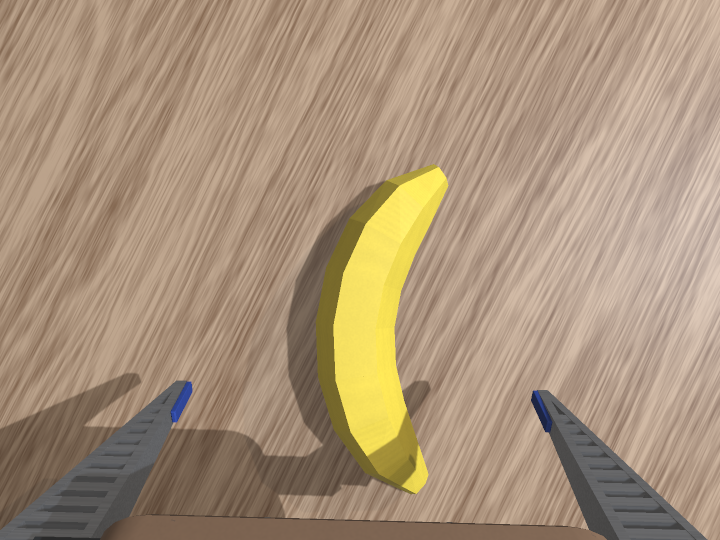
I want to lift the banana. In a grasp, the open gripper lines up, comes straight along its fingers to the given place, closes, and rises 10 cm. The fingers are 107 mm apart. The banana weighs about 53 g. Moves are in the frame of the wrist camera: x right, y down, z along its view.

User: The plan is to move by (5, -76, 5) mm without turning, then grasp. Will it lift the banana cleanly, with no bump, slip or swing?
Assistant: No.

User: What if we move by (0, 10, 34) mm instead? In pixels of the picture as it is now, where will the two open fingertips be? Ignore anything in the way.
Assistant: (221, 391) and (501, 398)

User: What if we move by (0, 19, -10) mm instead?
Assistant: (181, 455) and (542, 465)
